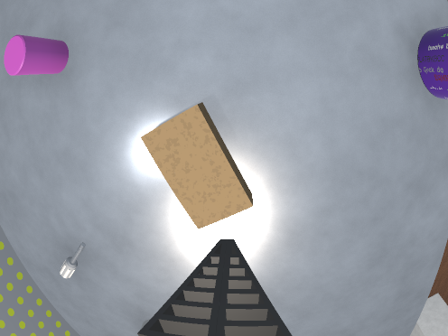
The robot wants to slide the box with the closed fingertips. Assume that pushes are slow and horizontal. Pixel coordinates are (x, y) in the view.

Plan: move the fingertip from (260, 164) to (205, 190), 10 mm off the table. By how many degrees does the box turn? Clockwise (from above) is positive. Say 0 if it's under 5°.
39
